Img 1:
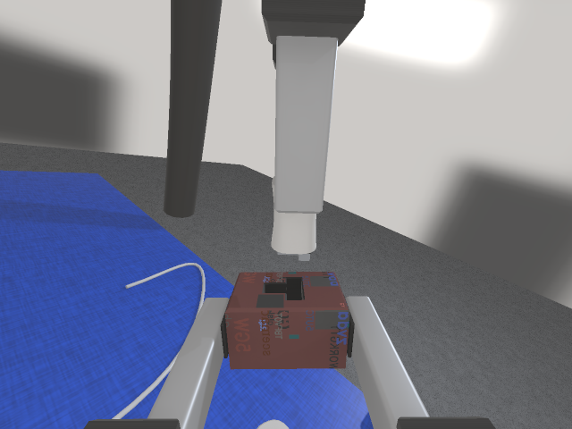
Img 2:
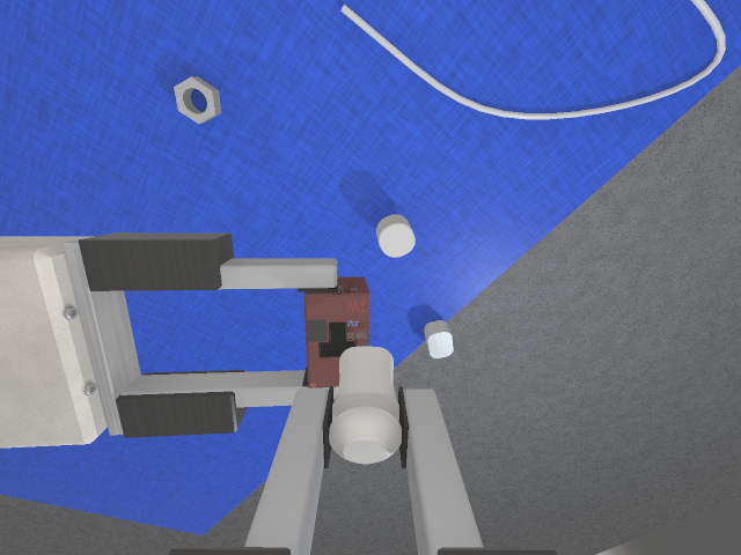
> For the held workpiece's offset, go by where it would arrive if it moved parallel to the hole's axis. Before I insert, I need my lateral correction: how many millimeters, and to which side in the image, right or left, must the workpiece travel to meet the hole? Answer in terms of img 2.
10.9 mm, left
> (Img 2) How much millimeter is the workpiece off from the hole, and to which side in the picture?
10.9 mm to the right
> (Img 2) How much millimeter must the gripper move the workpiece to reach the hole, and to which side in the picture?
10.9 mm to the left
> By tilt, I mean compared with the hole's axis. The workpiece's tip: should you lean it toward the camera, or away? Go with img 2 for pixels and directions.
away
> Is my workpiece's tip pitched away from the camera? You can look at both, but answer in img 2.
No.
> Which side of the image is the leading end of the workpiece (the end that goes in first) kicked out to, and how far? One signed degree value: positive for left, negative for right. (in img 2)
-6°
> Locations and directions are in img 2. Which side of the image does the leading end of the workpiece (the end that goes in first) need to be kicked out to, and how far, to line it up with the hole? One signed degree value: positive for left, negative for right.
6°
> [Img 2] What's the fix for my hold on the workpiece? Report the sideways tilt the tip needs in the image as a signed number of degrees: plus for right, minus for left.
-6°
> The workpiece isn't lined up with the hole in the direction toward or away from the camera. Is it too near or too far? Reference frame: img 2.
Too far
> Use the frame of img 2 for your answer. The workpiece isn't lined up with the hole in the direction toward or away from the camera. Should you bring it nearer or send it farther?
Nearer
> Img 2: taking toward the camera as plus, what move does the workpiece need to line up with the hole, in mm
+5.5 mm
